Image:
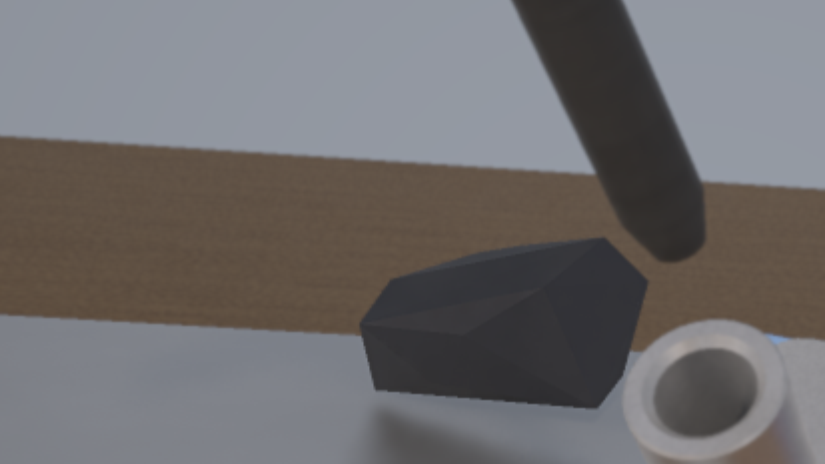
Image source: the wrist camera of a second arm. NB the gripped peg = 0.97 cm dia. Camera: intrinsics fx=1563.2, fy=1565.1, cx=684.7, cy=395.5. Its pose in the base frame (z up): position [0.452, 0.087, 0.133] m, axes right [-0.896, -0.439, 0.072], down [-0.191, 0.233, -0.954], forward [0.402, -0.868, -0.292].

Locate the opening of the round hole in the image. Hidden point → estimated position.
(703, 386)

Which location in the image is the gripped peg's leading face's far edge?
(673, 229)

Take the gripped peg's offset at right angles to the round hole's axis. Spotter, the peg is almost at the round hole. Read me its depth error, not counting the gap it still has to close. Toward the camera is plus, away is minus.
-4.5 mm

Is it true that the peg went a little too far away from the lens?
Yes

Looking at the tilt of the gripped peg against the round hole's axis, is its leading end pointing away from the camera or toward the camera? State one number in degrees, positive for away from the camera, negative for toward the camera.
-13

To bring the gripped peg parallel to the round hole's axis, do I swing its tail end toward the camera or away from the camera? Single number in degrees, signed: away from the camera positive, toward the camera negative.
-13

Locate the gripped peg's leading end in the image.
(679, 244)

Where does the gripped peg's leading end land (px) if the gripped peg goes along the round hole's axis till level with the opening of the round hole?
(718, 347)

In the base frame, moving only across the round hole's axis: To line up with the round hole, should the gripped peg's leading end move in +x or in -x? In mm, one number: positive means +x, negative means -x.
-0.3

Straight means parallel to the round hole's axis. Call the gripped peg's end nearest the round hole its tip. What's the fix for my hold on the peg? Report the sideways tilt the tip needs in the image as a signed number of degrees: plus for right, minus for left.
-3°

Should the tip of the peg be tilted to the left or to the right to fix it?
The tip should be tilted to the left.

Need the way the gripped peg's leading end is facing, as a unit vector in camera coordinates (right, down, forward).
[0.34, 0.69, 0.64]

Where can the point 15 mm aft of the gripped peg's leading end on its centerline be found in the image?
(628, 133)

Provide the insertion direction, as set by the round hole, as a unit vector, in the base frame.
[0.00, -0.67, -0.75]

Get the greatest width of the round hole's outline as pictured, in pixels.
108

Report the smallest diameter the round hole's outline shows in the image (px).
86

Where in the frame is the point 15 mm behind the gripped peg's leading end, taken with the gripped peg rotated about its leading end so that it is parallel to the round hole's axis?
(643, 149)

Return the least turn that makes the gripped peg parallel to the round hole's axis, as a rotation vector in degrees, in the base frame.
[-8, -8, 7]

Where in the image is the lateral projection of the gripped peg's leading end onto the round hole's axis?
(662, 285)
